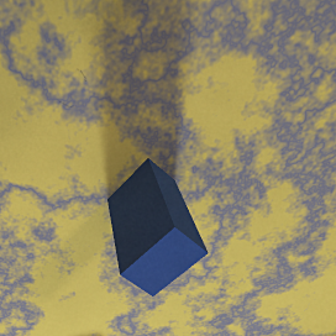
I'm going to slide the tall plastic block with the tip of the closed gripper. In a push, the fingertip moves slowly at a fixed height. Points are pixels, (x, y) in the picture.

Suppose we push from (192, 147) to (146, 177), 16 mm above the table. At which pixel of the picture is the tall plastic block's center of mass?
(150, 222)

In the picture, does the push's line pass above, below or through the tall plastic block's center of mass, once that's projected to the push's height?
Above it

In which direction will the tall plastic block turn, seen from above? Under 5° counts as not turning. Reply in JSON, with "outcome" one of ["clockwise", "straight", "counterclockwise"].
{"outcome": "counterclockwise"}
